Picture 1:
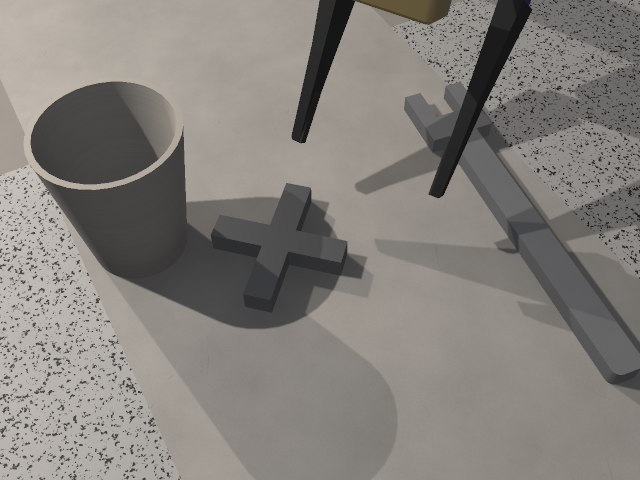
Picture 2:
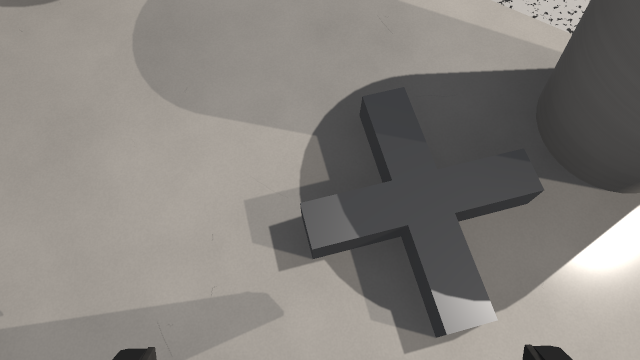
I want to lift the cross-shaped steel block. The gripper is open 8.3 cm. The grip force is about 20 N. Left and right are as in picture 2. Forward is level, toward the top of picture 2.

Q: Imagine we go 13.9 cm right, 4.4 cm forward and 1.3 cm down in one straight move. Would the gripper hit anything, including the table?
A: No.
